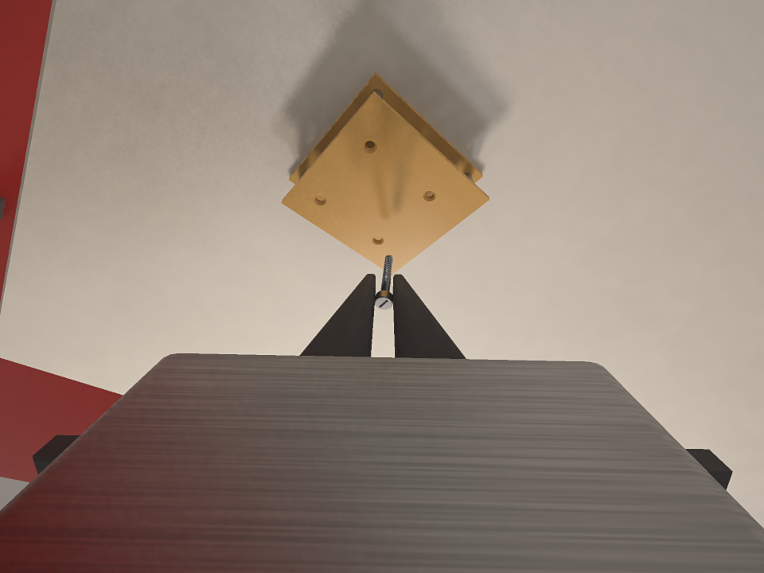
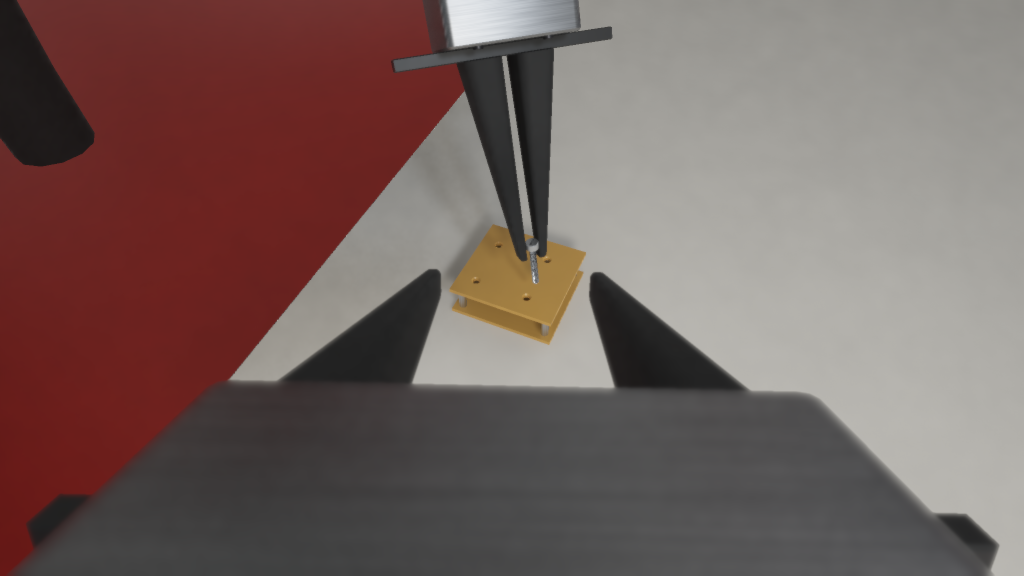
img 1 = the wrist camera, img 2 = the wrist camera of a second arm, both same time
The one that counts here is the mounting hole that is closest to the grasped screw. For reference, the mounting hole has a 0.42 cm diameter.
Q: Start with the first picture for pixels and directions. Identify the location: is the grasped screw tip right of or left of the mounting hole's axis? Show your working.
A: Tip at (389, 258), mounting hole at (378, 240)
Gap along the axis ≈ 12.6 mm
Pushed straight in, it lands at (389, 240)
Its miss has a component of 11.4 px right
Scale that way ≈ 2.06 px/mm
Offset = 11.4 / 2.06 = 5.5 mm
Final answer: right
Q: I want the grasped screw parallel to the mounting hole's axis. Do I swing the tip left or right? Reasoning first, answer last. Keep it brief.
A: Tip at (389, 258)
30 mm back along its center line: (383, 301)
If it were straight, that would be at (388, 307)
The difference has a component of 5.1 px left
At about 2.43 px/mm, that's 5.1 / 2.43 = 2.1 mm
Its back end leans asin(2.1 / 30) = 4° that way, so its tip points right
Final answer: left
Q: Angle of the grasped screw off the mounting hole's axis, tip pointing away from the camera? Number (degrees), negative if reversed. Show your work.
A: If it were straight, the grasped screw would be seen about 43° from end-on
It's seen about 37° from end-on
Its back end leans 43 - 37 = 6° toward the camera, so its tip points away from the camera
Final answer: +6
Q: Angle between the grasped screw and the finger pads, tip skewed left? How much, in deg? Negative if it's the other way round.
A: -4
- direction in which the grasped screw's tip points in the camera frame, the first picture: [0.09, -0.65, 0.76]
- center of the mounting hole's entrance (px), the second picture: (526, 297)
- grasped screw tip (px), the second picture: (535, 281)
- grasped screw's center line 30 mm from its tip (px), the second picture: (531, 243)
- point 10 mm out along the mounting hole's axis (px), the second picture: (526, 286)
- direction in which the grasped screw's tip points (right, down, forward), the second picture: [0.10, 0.70, 0.70]
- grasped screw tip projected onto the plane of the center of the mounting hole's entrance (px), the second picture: (535, 295)
